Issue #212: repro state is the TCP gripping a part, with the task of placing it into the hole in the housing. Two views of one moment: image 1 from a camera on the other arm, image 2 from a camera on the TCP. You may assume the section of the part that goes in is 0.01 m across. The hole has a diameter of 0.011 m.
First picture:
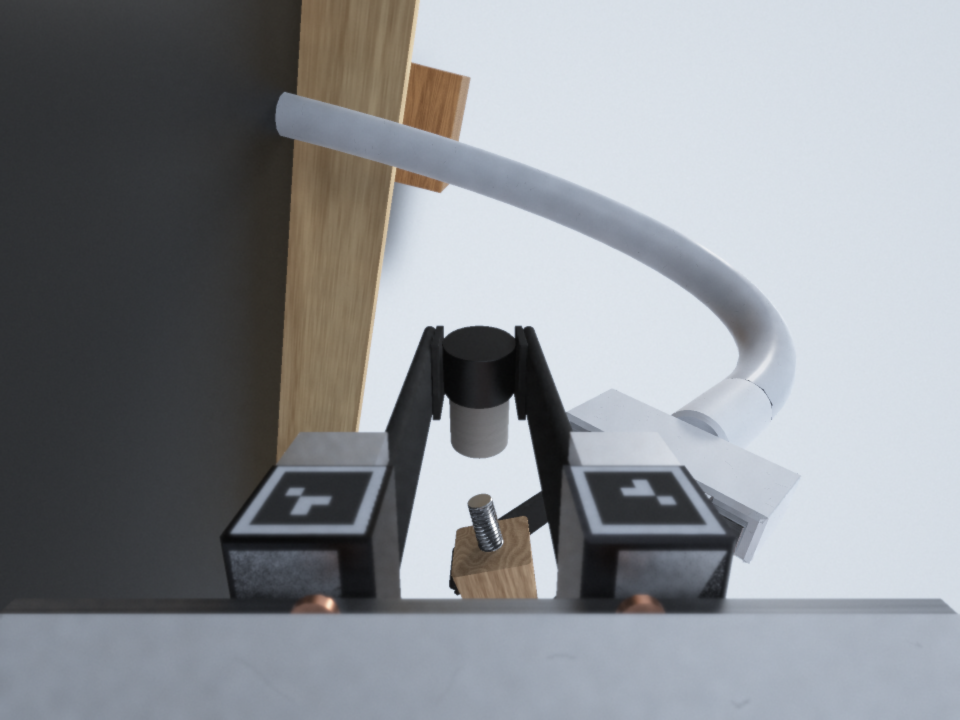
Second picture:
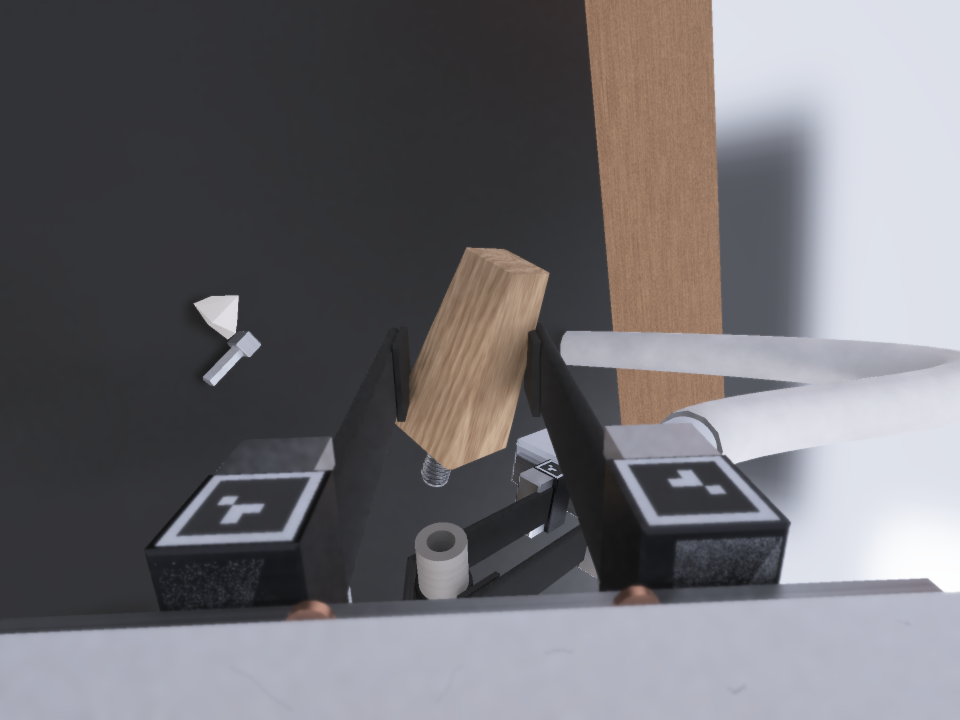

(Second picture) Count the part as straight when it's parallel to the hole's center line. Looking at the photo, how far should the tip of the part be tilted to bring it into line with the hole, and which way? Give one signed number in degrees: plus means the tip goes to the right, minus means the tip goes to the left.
19°
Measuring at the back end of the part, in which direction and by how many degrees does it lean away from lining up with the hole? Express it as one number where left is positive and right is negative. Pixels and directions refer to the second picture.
-19°
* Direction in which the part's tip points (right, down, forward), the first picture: [-0.23, -0.93, -0.29]
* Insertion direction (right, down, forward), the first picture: [0.00, -0.86, -0.51]
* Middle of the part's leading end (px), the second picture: (433, 478)
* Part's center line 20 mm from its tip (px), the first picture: (491, 544)
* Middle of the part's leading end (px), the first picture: (479, 500)
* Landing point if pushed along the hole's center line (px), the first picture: (479, 436)
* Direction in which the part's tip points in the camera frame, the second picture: [-0.30, 0.86, 0.41]
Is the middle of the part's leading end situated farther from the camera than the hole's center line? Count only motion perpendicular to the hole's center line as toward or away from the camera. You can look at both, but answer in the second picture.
No
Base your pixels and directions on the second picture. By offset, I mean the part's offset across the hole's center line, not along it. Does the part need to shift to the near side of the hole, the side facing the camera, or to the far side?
far
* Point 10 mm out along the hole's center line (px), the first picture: (479, 461)
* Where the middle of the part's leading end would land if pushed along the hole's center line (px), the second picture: (438, 543)
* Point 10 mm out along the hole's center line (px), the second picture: (439, 520)
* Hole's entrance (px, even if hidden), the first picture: (479, 439)
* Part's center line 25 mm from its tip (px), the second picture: (453, 419)
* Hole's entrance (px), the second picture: (441, 540)
